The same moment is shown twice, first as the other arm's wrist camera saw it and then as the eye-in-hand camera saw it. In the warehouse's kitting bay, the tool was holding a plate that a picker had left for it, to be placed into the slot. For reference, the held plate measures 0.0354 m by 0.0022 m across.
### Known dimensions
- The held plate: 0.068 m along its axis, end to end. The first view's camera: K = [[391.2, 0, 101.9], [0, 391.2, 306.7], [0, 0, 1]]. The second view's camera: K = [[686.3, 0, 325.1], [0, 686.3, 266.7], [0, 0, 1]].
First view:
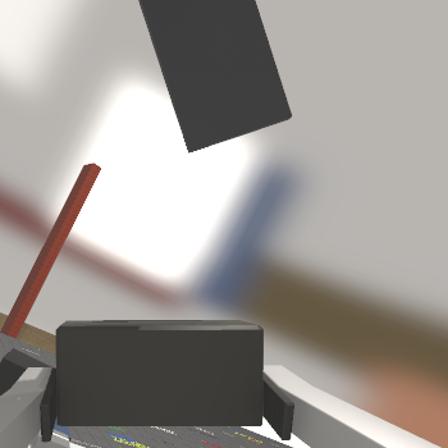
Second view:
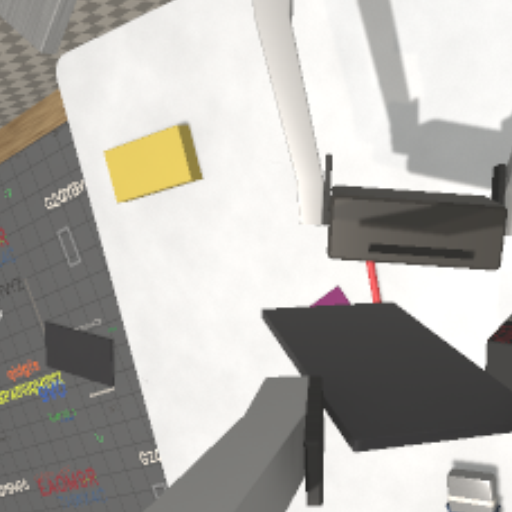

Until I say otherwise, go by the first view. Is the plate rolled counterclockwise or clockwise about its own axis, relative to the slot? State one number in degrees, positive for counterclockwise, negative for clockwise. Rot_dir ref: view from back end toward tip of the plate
2
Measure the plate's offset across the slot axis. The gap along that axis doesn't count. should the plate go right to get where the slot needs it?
no
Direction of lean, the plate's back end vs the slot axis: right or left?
Left
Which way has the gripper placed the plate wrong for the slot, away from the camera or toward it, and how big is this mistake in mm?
Away from the camera, 10.7 mm.
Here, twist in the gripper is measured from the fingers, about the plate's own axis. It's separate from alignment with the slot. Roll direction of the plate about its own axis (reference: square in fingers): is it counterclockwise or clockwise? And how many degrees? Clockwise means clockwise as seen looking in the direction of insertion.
Clockwise, 5 degrees
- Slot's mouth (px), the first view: [146, 321]
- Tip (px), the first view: [240, 135]
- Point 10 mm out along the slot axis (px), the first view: [146, 290]
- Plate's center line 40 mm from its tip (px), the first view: [202, 18]
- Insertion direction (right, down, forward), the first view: [0.01, 1.00, 0.05]
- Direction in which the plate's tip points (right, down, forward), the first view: [0.32, 0.95, 0.03]
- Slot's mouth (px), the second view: [421, 251]
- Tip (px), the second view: [328, 309]
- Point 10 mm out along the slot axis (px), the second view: [425, 257]
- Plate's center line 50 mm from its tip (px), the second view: [409, 389]
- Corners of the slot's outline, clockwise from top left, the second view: [369, 243], [475, 250], [474, 259], [368, 252]
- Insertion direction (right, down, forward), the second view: [0.01, -0.23, 0.97]
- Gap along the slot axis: 61.1 mm
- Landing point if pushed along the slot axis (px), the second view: [329, 257]
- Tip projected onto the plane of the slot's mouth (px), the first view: [238, 319]
